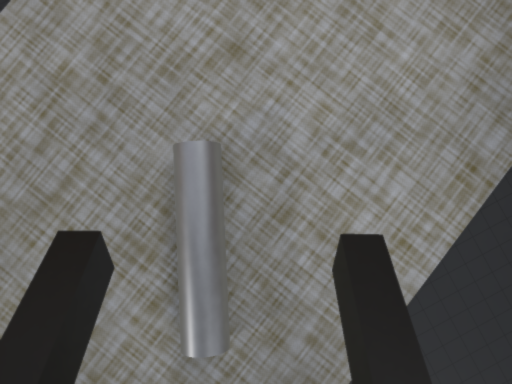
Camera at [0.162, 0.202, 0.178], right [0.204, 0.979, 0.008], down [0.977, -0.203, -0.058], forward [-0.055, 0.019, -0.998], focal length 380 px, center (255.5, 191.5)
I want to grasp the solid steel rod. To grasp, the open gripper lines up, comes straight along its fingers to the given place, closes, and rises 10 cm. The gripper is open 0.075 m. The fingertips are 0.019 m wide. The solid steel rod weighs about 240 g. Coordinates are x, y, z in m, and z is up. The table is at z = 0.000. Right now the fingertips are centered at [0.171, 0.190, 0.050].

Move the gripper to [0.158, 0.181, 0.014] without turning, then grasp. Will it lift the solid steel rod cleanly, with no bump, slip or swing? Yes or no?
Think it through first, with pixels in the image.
Open fingertips: [115, 212] and [290, 214]
Their height above the table: 0.014 m
Way in: clear.
The fingers overlap it by 0.018 m from their tips.
Width at the pads: 0.020 m
Once gripped, the pads press on it head-on.
Weight: about 240 g
Center of mass: [201, 245]
The pads can hold that.
Answer: Yes

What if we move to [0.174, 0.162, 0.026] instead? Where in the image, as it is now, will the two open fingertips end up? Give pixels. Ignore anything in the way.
[65, 262] and [255, 264]

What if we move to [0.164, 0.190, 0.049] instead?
[107, 225] and [329, 228]

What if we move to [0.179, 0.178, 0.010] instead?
[120, 261] and [292, 263]

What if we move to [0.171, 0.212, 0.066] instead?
[164, 234] and [420, 237]
